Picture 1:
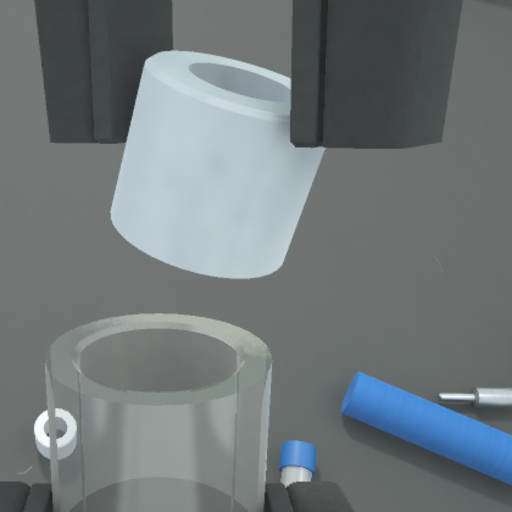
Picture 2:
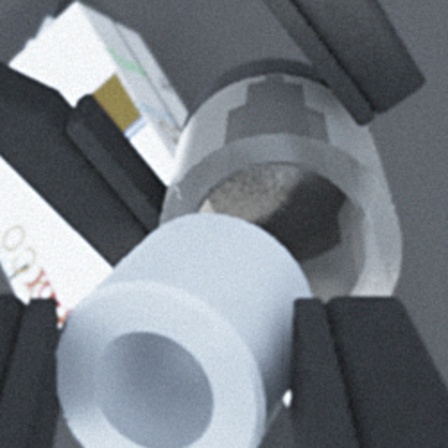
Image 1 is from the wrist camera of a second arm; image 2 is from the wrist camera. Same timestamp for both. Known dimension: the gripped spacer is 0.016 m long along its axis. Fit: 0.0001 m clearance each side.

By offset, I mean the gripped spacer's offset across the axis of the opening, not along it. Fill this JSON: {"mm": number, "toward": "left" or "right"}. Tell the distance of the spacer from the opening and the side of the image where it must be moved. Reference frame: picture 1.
{"mm": 4, "toward": "left"}
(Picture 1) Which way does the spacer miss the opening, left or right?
right
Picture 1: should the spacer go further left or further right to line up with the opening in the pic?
further left
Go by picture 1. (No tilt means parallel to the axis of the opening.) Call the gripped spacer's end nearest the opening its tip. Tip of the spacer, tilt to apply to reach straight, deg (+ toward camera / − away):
10°
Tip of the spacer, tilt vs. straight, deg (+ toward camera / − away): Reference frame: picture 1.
-10°
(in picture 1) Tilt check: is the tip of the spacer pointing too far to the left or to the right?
left
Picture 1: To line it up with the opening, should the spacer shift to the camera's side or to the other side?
the other side
